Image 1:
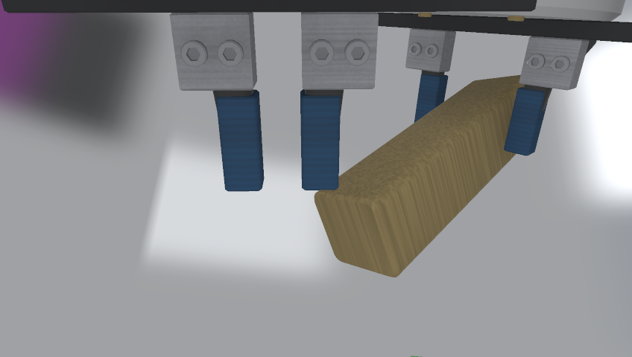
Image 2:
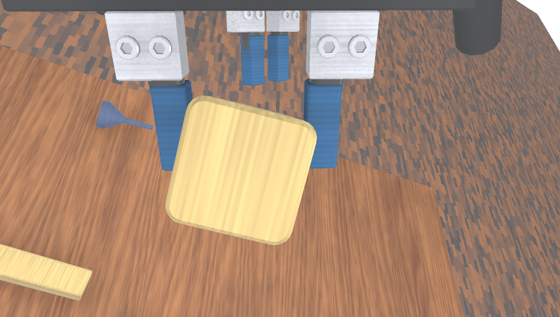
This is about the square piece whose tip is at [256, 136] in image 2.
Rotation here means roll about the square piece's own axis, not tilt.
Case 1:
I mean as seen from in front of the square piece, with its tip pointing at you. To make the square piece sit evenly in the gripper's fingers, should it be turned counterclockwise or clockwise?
clockwise
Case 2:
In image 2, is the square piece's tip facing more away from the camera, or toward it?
away
